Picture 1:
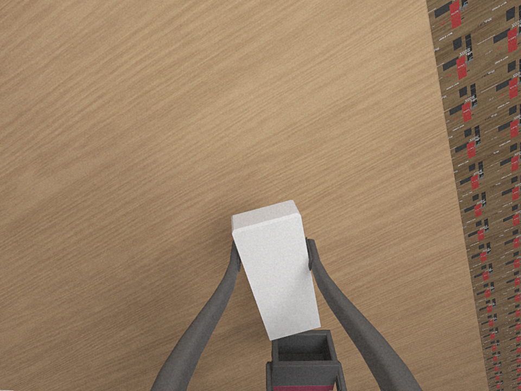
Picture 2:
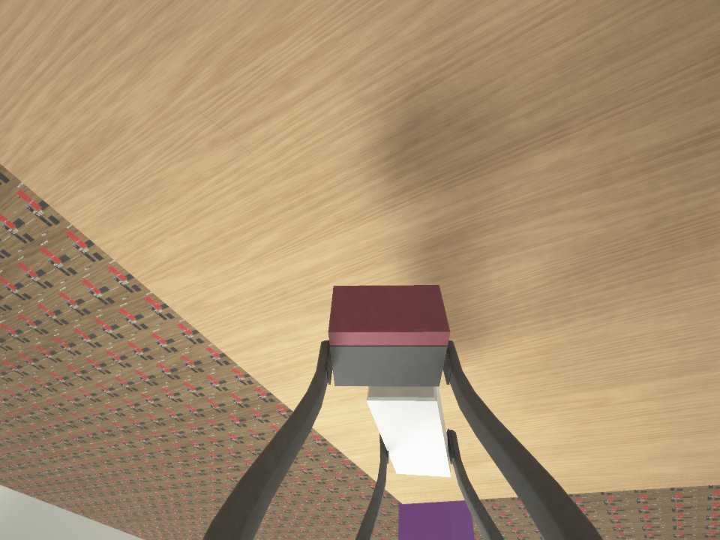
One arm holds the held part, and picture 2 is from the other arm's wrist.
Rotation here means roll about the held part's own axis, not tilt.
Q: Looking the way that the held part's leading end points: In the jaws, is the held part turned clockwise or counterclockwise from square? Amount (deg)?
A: Counterclockwise, 7°
